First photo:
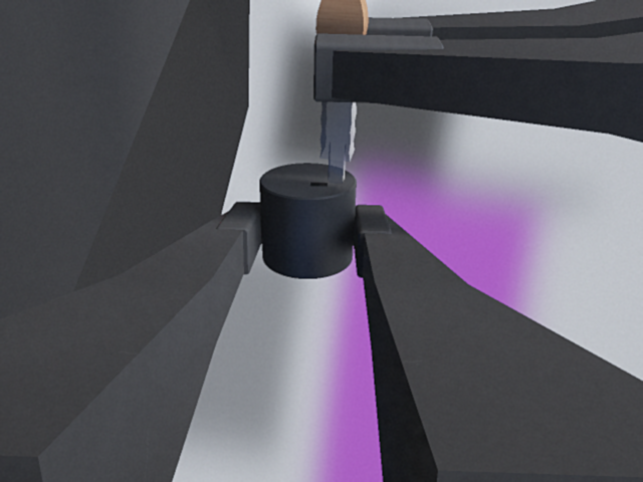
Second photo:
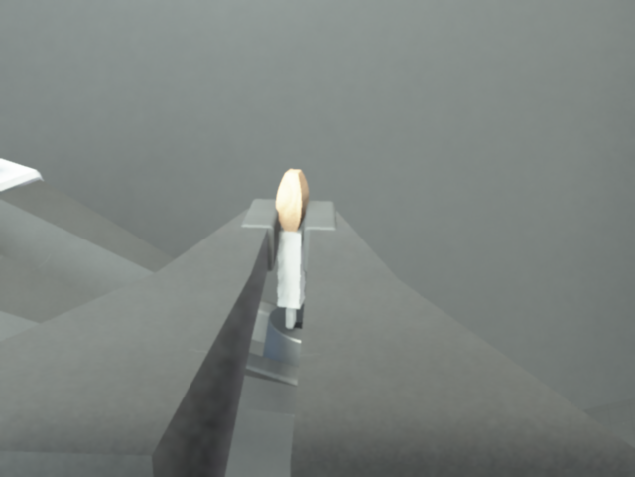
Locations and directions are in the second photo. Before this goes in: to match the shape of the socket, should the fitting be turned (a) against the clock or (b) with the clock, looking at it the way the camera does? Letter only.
a
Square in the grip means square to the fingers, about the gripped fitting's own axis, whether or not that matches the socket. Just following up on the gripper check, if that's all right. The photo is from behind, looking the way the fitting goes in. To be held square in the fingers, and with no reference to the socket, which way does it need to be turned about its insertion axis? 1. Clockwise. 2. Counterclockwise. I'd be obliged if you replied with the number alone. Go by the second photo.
2
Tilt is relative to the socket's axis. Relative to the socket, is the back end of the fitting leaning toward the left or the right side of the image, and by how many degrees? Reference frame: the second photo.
Toward the left side, 8 degrees
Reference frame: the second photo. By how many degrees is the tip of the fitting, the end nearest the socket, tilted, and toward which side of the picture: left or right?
8° to the right
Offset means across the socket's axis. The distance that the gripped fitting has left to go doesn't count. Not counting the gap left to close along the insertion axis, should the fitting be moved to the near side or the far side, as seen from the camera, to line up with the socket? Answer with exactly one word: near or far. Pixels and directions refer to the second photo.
far
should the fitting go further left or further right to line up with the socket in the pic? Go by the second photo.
further right
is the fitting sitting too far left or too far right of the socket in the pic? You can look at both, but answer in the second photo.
too far left
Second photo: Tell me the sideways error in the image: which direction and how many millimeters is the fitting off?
Left, 2.3 mm
